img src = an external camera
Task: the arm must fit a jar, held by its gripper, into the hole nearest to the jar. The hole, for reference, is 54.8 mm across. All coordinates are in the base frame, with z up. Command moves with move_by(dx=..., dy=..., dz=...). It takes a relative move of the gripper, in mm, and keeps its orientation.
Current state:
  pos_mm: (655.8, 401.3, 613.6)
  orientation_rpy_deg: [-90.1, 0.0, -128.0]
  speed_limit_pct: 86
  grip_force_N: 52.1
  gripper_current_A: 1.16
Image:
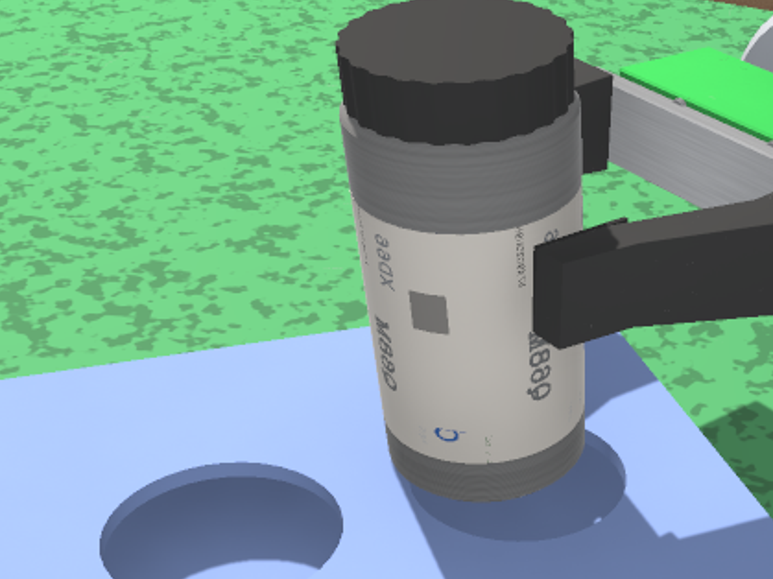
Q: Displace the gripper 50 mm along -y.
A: move_by(dx=0.0, dy=-50.0, dz=0.0)
